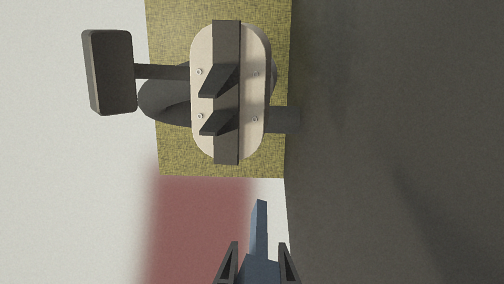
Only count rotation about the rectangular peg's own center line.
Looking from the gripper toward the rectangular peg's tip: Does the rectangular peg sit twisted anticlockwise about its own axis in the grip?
no

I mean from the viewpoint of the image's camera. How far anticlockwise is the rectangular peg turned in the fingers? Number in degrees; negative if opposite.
-17

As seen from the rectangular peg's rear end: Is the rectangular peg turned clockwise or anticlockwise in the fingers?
clockwise
